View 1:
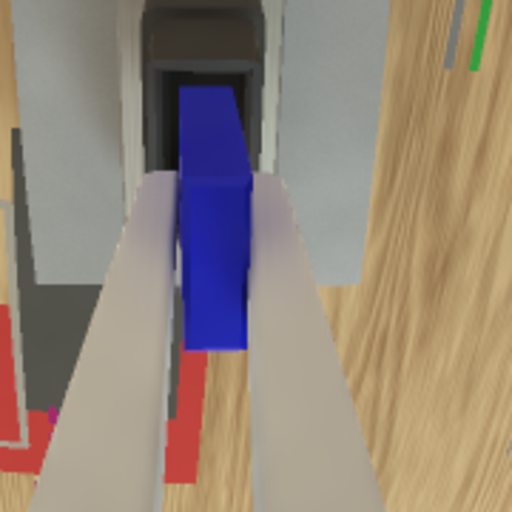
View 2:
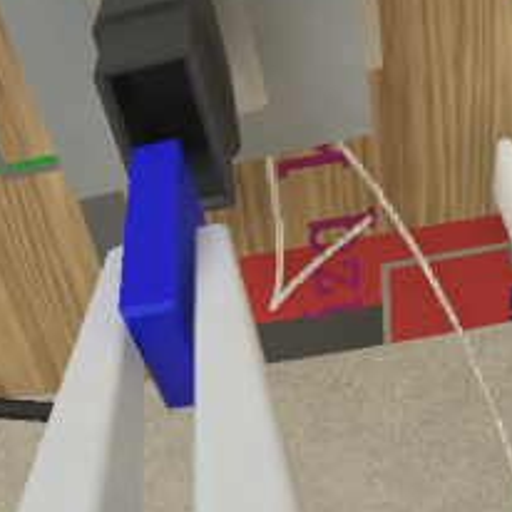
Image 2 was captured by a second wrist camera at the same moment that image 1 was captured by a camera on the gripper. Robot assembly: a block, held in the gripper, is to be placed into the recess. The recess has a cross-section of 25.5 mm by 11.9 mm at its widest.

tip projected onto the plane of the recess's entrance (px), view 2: [174, 163]
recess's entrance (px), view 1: [203, 154]
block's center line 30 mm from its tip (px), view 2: [171, 347]
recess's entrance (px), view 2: [168, 141]
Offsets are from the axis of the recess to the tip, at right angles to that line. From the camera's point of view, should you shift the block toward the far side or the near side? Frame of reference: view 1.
The far side
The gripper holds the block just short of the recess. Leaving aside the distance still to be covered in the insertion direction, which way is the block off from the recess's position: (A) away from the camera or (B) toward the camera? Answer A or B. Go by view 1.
B
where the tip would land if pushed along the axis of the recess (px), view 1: [204, 129]
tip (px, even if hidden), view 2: [173, 193]
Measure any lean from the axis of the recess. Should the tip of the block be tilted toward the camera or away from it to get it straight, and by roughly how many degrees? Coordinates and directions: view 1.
Toward the camera, 6°
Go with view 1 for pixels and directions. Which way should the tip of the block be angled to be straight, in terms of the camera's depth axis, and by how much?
Toward the camera, 6°
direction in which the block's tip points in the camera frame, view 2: [0.00, -0.67, 0.74]
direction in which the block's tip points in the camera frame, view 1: [-0.06, -0.37, 0.93]
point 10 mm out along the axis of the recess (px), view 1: [203, 187]
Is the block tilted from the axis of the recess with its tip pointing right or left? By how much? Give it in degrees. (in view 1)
left, 2°
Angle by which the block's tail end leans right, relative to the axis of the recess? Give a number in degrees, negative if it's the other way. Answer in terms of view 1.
2
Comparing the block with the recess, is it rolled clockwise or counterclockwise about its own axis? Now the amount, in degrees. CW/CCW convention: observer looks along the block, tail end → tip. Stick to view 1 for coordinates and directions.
0°
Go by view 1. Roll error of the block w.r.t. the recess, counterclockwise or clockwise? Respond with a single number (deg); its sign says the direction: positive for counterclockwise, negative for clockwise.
0
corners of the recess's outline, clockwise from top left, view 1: [161, 73], [246, 74], [241, 228], [163, 228]
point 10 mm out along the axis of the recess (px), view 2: [167, 174]
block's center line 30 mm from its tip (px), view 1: [215, 259]
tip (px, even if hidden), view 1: [204, 157]
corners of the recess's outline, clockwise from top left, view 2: [108, 81], [183, 62], [223, 198], [154, 213]
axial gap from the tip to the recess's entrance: 8.9 mm
